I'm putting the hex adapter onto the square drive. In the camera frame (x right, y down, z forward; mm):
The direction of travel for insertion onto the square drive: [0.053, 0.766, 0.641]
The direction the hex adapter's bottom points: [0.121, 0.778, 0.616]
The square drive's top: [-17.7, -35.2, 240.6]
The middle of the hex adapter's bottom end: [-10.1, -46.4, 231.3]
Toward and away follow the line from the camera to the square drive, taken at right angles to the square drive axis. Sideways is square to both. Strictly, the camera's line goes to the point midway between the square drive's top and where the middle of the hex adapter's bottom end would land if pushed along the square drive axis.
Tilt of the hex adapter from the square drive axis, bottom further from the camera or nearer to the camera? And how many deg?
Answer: nearer, 2°
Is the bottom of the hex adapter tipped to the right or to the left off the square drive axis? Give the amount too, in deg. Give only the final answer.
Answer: right, 4°
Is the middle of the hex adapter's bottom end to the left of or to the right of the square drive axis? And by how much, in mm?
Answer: right, 8.3 mm
